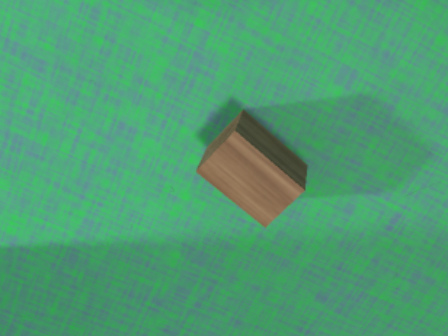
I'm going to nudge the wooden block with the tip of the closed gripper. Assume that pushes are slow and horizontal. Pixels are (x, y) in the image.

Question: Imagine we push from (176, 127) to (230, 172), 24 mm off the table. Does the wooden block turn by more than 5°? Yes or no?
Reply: Yes
